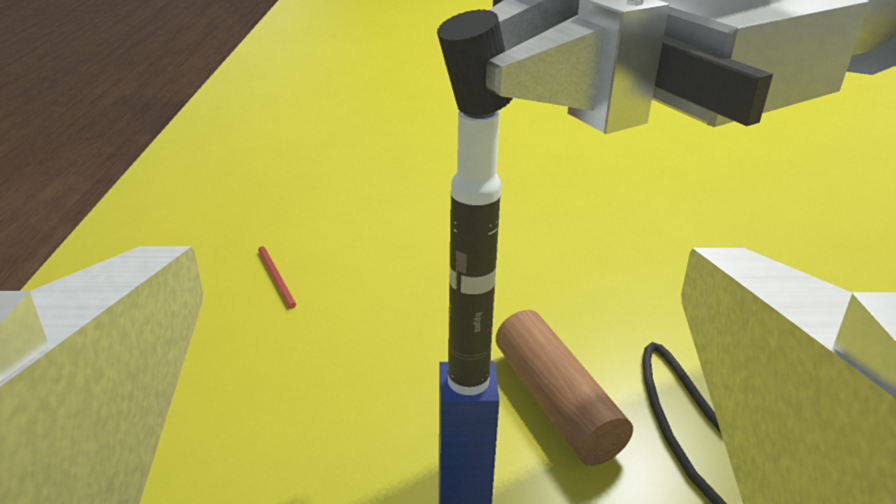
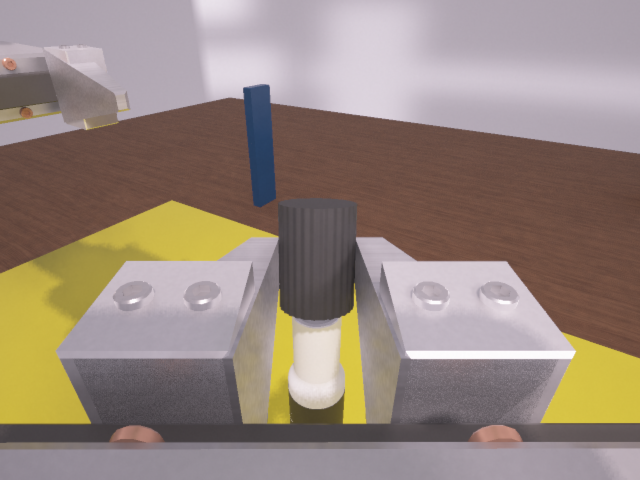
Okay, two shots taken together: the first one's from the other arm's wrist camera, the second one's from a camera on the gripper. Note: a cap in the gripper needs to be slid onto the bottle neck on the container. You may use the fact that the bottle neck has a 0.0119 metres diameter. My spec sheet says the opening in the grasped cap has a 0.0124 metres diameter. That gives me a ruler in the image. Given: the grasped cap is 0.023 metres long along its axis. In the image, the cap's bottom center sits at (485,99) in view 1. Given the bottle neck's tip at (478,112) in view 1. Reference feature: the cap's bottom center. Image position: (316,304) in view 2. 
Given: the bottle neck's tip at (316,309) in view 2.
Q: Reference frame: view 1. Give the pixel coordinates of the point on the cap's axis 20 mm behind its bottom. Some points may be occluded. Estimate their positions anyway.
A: (469,35)
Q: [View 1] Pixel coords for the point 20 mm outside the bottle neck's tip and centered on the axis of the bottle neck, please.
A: (481,43)
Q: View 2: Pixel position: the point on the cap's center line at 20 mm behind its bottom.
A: (317,217)
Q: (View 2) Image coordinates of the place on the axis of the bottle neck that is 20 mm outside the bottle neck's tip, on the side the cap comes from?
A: (316,236)
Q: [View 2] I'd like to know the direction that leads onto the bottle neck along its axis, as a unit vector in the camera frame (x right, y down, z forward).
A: [-0.01, 0.86, 0.51]
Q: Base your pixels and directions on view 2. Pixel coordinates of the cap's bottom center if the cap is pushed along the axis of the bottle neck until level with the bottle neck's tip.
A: (316,316)
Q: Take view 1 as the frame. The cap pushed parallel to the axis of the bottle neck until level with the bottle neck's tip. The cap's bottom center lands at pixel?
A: (484,111)
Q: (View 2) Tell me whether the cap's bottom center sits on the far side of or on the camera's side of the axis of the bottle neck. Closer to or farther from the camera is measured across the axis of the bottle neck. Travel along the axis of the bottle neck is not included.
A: camera's side
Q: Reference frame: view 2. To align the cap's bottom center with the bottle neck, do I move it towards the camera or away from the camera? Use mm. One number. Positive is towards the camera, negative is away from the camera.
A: -2
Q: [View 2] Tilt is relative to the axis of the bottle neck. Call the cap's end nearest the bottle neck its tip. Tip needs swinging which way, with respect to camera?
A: Away from the camera.
